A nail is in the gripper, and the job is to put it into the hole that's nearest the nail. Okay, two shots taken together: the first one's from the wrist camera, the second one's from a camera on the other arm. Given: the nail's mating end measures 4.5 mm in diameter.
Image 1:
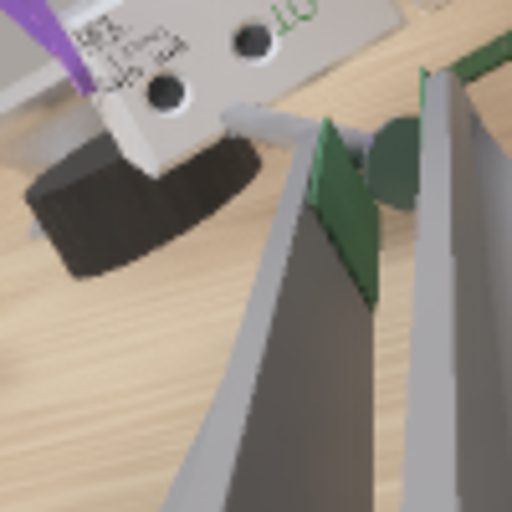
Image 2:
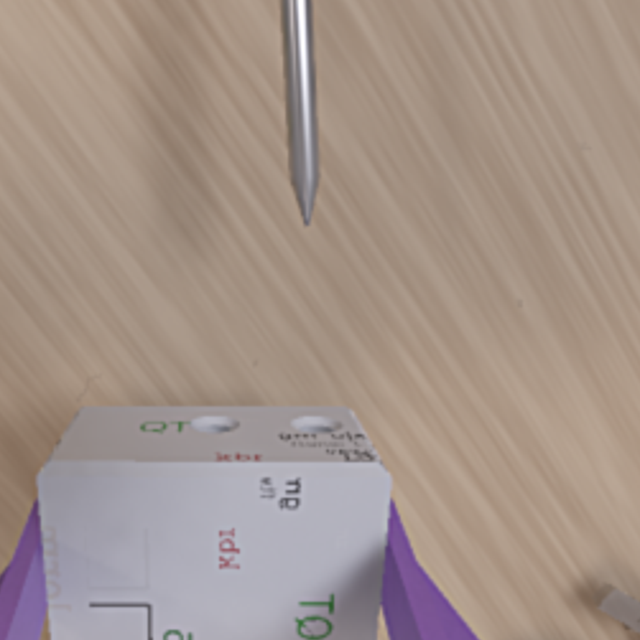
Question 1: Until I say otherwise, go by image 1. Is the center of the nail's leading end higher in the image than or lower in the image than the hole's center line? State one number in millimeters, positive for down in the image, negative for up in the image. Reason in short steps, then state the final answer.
Tip at (223, 114), hole at (166, 93)
Gap along the axis ≈ 29.7 mm
Pushed straight in, it lands at (190, 103)
Its miss has a component of 10.9 px down in the image
Scale that way ≈ 6.44 px/mm
Offset = 10.9 / 6.44 = 1.7 mm
Answer: 1.7
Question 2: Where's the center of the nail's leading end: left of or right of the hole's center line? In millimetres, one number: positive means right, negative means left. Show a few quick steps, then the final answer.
Tip at (223, 114), hole at (166, 93)
Gap along the axis ≈ 29.7 mm
Pushed straight in, it lands at (190, 103)
Its miss has a component of 24.2 px right
Scale that way ≈ 6.48 px/mm
Offset = 24.2 / 6.48 = 3.7 mm
Answer: 3.7
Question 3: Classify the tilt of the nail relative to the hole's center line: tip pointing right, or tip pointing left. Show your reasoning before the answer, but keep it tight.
Tip at (223, 114)
50 mm back along its center line: (346, 146)
If it were straight, that would be at (298, 141)
The difference has a component of 47.7 px right
At about 8.68 px/mm, that's 47.7 / 8.68 = 5.5 mm
Its rear end leans asin(5.5 / 50) = 6° that way, so its tip points left
Answer: Left
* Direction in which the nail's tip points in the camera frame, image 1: [-0.44, 0.03, 0.90]
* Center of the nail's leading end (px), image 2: (307, 226)
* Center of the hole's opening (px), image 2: (316, 424)
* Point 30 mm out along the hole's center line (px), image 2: (327, 225)
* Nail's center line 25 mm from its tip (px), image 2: (297, 38)
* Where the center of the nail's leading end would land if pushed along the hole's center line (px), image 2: (299, 417)
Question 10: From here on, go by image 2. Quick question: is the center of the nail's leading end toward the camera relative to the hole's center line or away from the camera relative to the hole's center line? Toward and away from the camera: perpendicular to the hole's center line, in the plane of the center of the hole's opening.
Away
